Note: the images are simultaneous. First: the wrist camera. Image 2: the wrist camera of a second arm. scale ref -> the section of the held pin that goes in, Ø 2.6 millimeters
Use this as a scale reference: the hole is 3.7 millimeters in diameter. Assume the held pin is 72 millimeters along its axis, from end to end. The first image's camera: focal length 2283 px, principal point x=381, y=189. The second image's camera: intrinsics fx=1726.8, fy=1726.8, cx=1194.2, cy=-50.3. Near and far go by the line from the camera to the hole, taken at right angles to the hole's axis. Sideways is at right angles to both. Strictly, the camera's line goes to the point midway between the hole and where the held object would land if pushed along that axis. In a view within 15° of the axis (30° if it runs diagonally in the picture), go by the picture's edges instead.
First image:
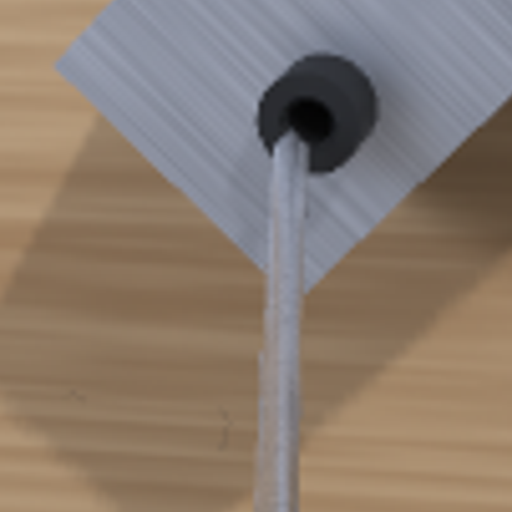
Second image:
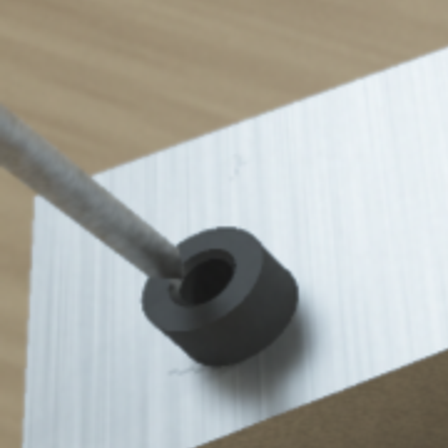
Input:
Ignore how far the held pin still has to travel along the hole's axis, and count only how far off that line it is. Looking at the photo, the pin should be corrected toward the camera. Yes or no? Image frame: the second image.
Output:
Yes

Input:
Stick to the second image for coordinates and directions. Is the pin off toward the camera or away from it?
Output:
away

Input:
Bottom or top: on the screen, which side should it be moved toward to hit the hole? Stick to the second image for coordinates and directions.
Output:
top

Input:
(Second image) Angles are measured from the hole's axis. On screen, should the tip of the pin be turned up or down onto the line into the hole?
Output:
down

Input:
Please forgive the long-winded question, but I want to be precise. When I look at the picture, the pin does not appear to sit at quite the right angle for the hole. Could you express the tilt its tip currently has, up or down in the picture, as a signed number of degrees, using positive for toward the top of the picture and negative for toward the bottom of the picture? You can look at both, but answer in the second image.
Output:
+2°

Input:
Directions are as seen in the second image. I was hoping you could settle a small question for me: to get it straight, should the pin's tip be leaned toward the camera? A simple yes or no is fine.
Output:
Yes
